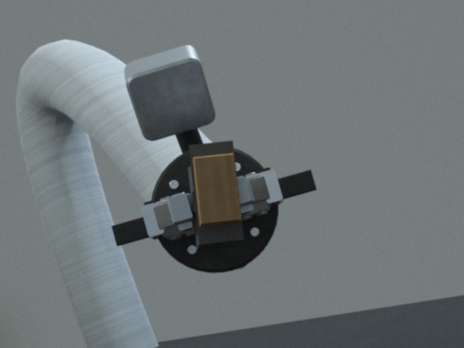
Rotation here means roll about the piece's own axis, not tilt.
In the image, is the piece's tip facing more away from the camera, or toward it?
Toward

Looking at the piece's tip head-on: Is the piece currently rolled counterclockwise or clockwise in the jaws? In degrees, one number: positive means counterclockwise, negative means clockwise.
-9

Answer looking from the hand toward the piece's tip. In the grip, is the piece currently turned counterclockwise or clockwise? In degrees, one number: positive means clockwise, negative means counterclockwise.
-9
